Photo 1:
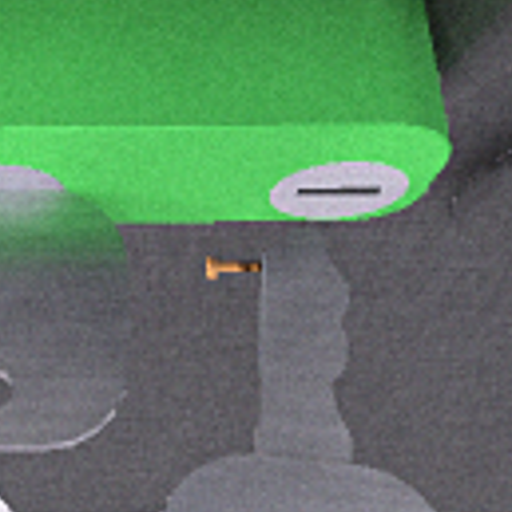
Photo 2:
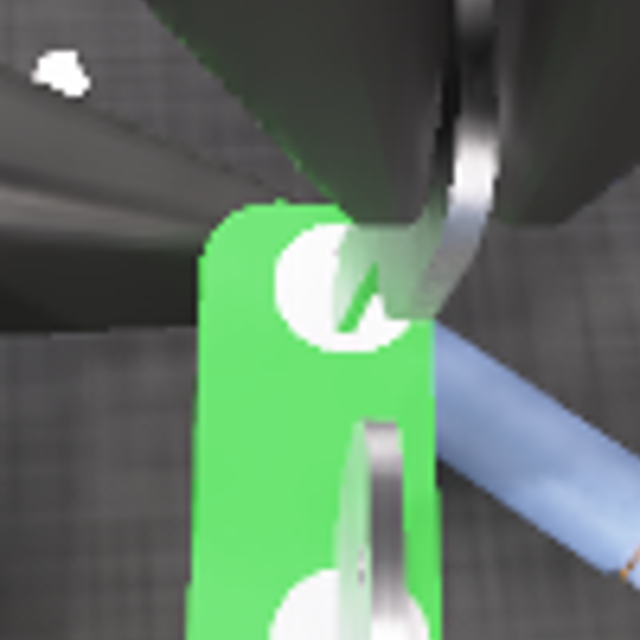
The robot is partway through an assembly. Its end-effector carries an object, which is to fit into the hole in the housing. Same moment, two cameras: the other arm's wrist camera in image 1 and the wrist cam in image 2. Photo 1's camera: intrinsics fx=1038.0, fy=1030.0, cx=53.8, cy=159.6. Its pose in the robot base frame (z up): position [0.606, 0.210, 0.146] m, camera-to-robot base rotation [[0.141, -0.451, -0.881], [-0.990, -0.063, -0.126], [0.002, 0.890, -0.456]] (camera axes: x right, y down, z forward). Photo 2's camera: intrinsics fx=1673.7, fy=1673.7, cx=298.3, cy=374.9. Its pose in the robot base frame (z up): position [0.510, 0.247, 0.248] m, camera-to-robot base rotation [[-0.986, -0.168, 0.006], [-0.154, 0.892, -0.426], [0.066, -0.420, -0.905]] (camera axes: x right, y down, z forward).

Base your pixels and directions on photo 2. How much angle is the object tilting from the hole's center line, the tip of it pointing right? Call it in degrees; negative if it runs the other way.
-6
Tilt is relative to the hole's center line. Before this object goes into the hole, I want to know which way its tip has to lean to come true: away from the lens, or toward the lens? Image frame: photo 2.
Toward the lens
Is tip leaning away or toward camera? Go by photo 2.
away
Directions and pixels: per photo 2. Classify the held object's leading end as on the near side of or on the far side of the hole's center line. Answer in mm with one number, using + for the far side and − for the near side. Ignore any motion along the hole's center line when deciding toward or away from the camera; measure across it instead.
-4.6
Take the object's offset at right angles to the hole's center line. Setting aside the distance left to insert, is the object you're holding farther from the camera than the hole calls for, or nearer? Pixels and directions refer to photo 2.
Nearer
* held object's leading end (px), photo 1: [306, 231]
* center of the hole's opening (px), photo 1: [338, 191]
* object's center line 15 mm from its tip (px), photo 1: [304, 369]
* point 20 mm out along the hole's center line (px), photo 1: [362, 367]
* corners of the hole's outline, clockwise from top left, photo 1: [298, 187], [382, 187], [377, 194], [294, 195]
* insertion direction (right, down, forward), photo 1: [0.00, -0.89, 0.45]
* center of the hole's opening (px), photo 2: [346, 287]
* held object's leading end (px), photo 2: [338, 301]
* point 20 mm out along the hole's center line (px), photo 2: [368, 185]
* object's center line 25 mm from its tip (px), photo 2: [393, 194]
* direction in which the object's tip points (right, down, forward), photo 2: [-0.16, 0.32, 0.93]
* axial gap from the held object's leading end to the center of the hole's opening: 5.3 mm
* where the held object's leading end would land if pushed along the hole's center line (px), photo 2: [333, 325]
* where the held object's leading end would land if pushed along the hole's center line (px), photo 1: [300, 186]
